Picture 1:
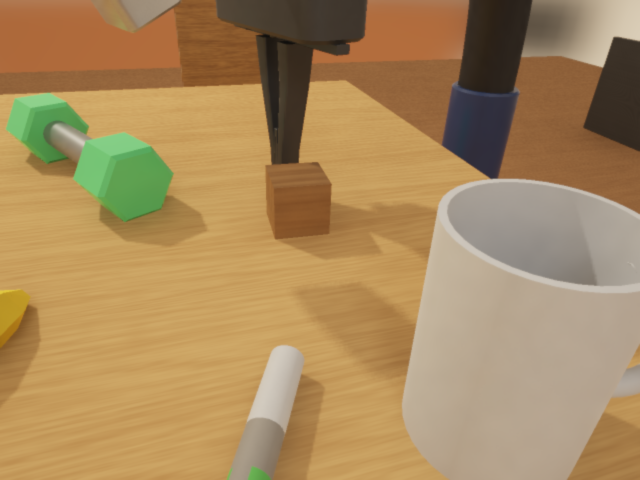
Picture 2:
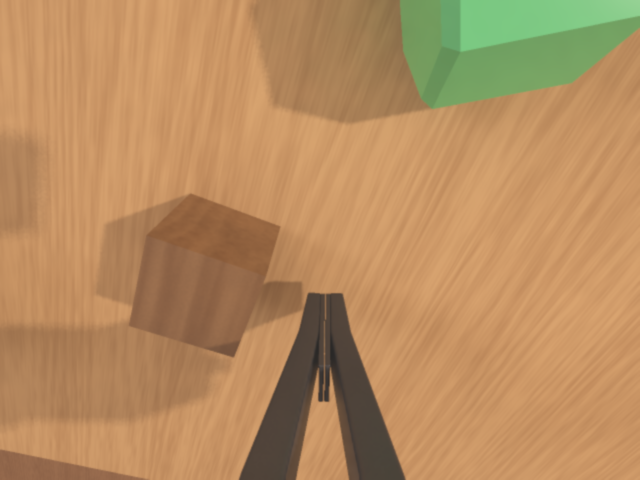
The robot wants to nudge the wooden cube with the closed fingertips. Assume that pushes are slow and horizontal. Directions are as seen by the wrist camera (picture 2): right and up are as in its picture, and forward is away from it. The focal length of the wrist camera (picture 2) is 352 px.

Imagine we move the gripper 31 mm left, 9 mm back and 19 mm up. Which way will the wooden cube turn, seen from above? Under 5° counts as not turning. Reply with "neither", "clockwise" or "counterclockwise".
counterclockwise
